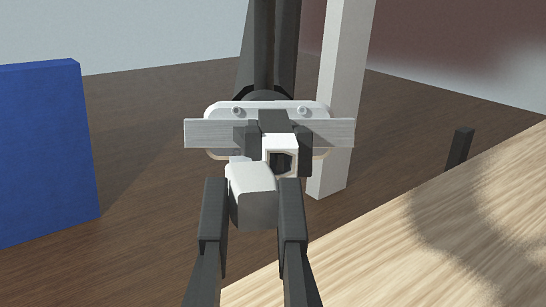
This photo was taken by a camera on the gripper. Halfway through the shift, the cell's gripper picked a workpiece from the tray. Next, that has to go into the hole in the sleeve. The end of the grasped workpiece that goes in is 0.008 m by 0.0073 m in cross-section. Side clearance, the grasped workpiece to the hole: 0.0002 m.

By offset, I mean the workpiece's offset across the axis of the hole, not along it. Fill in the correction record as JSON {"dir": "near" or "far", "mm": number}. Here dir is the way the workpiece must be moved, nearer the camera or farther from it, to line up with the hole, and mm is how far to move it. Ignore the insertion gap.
{"dir": "far", "mm": 2}
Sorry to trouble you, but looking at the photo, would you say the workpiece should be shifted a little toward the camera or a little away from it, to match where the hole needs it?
away
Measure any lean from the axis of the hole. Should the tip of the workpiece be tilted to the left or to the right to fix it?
The tip should be tilted to the right.
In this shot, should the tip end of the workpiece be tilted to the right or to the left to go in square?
It should be tilted to the right.
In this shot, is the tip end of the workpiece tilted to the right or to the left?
It's tilted to the left.
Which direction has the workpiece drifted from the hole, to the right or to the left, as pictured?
It has drifted to the left.
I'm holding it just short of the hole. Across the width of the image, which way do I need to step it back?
To the right.
